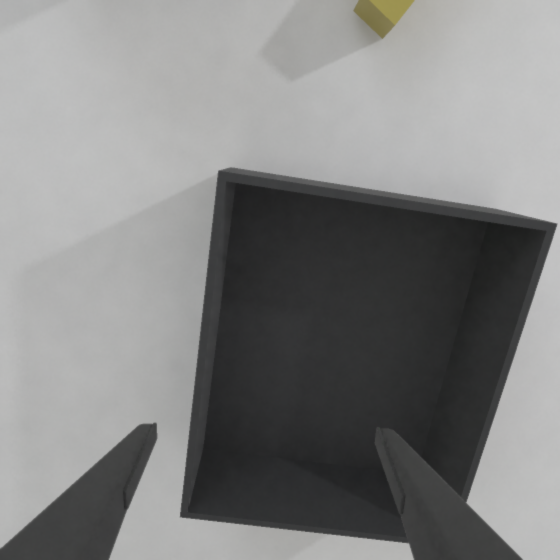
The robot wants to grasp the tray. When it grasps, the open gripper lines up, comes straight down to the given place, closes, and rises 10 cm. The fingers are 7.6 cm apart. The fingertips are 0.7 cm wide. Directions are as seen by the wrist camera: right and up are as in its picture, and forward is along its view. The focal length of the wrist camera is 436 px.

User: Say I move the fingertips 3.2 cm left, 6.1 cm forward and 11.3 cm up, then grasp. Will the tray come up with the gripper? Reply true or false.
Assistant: false

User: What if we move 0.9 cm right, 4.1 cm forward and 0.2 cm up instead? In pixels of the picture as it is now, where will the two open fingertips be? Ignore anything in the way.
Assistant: (203, 394) and (375, 398)

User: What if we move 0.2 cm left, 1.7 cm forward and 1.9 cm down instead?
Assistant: (165, 464) and (361, 467)

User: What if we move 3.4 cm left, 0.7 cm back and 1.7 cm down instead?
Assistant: (50, 487) and (279, 491)

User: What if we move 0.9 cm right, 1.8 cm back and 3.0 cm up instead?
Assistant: (169, 353) and (416, 359)

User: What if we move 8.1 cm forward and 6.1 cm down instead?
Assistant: (200, 493) and (342, 495)

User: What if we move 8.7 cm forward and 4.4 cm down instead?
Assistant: (202, 456) and (340, 458)

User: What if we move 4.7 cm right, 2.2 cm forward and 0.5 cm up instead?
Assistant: (292, 398) and (482, 402)

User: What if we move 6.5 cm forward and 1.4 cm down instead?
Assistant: (194, 412) and (346, 416)
